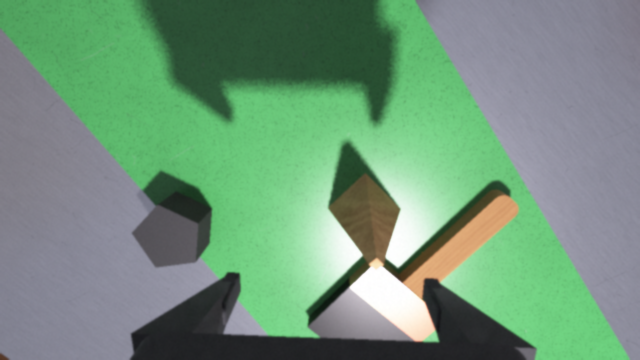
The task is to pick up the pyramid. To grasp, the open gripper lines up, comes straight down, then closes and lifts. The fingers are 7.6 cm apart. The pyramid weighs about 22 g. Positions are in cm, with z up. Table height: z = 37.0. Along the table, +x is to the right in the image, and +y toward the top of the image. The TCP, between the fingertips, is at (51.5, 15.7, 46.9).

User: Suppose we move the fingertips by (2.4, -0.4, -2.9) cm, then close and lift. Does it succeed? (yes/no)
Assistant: yes
